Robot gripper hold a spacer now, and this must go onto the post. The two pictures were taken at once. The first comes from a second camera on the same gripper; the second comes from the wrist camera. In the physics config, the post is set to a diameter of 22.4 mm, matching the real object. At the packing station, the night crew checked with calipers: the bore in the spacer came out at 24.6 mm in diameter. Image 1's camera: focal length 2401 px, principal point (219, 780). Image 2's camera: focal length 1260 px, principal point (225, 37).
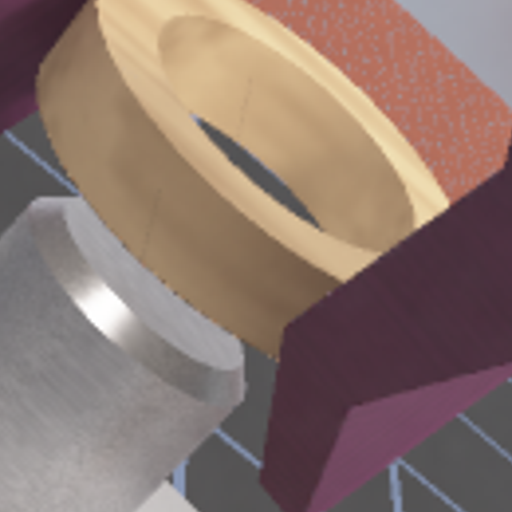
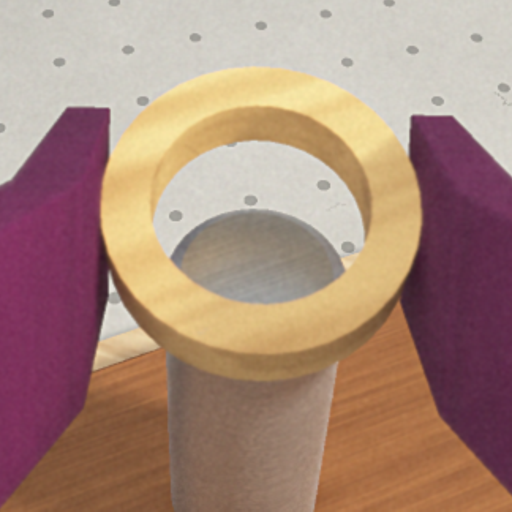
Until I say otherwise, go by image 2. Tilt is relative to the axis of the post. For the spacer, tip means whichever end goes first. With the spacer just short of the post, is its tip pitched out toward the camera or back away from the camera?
Back away from the camera
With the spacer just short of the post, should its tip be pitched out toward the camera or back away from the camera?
Out toward the camera
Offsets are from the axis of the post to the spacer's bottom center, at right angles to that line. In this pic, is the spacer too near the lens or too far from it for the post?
Too far
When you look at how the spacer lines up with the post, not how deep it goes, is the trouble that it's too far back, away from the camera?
Yes
